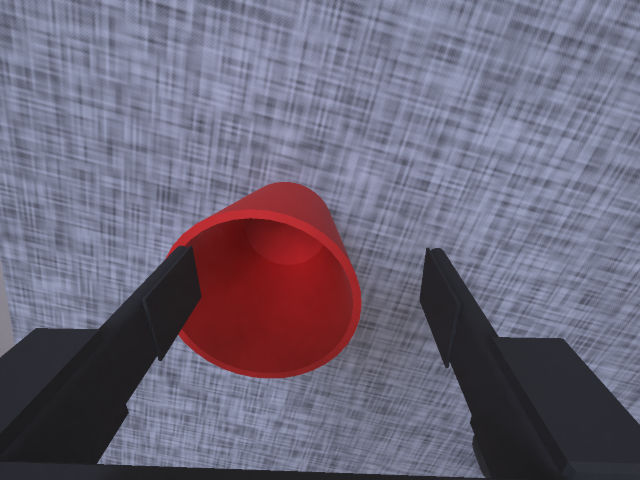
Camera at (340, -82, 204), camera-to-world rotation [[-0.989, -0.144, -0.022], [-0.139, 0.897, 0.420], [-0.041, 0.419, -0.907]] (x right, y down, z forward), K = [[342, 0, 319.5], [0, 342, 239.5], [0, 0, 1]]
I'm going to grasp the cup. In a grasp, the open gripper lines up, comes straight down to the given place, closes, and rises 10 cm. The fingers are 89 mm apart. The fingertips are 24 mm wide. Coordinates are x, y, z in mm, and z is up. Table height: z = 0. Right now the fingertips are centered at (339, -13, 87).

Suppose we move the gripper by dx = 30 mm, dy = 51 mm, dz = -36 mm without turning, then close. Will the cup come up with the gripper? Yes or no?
No
